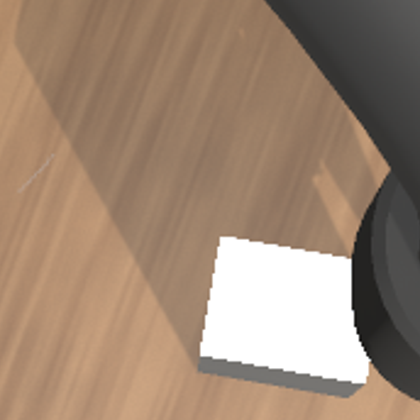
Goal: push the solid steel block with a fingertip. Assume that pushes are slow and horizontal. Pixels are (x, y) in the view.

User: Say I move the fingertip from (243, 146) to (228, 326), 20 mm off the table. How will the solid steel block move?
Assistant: It slides, and turns counterclockwise by about 65° (seen from above).
